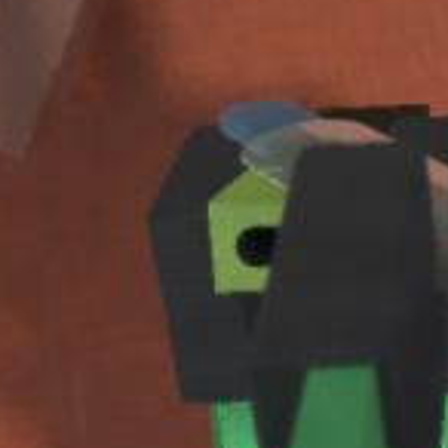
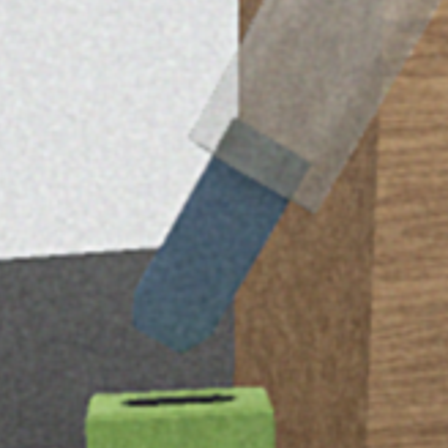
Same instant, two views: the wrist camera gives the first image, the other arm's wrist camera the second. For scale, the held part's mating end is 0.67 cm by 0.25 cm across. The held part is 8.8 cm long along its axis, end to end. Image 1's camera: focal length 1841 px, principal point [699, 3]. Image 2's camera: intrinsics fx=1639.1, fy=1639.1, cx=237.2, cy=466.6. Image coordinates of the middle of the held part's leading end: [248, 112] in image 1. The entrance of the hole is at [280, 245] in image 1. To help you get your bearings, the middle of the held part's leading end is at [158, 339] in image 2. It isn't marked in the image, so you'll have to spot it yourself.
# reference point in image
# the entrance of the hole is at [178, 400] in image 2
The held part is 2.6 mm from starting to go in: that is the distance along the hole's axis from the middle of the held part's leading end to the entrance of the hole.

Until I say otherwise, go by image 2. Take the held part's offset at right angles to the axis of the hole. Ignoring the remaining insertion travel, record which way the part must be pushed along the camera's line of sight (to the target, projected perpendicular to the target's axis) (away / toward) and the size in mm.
Toward, 12.5 mm
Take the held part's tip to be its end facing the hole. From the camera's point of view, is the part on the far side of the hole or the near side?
The far side
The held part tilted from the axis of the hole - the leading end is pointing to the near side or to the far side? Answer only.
Far side
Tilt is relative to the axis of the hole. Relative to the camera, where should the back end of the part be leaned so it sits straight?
Away from the camera
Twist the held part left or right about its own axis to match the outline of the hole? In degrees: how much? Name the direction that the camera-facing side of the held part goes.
0 degrees
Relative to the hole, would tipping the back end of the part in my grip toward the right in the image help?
No
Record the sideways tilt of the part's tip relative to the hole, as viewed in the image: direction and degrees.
Left, 32°
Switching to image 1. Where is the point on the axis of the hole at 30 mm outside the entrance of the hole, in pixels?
[185, 348]
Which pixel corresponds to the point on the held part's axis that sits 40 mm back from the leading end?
[442, 221]
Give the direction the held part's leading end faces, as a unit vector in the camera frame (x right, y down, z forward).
[-0.54, -0.14, 0.83]
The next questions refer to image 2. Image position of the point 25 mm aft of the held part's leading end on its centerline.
[328, 43]
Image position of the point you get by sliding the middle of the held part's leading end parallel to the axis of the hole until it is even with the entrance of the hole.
[160, 372]
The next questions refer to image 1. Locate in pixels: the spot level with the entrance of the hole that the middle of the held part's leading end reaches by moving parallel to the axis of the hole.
[255, 107]
